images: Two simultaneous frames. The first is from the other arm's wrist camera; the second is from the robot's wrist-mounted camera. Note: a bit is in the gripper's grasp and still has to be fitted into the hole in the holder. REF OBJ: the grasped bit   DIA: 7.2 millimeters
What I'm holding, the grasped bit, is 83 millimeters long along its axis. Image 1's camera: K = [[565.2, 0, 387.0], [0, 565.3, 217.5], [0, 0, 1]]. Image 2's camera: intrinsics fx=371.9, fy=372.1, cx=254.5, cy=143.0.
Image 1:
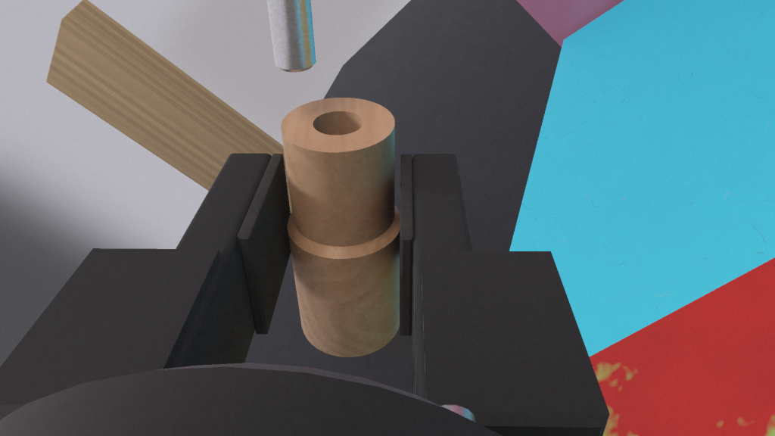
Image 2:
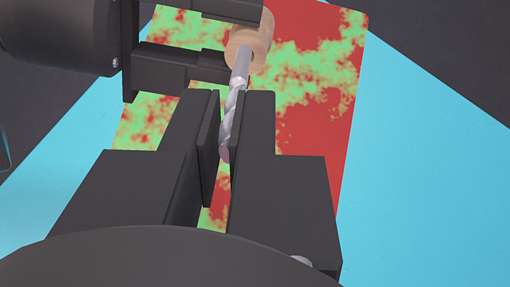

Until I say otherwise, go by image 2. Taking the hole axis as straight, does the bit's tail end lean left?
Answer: No

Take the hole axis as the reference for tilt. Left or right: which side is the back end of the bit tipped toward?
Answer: Right

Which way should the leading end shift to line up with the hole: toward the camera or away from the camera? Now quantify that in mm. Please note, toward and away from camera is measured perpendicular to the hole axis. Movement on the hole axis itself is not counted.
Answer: 7 mm away

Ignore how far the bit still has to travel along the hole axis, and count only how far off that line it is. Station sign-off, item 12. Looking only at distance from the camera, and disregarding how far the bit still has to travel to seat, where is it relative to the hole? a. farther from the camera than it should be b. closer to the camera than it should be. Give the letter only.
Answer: b
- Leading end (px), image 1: [296, 66]
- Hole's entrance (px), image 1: [338, 122]
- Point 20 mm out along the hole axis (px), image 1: [330, 16]
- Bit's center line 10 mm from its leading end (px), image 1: [289, 8]
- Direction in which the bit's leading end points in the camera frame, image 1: [0.01, 0.82, 0.57]
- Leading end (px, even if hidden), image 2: [244, 51]
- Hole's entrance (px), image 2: [245, 55]
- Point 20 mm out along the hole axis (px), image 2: [240, 71]
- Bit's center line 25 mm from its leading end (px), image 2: [240, 73]
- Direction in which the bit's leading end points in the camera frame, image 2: [0.05, -0.57, 0.82]
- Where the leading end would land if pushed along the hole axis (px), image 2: [247, 43]
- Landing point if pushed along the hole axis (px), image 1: [302, 122]
